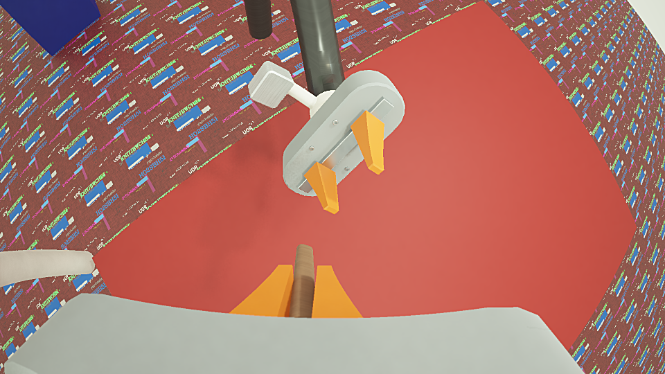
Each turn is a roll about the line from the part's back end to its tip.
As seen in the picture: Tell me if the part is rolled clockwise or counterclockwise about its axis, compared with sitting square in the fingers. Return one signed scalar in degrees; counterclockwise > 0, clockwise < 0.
-18
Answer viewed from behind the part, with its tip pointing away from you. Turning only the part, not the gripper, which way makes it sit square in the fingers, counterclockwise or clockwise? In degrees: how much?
counterclockwise, 18°
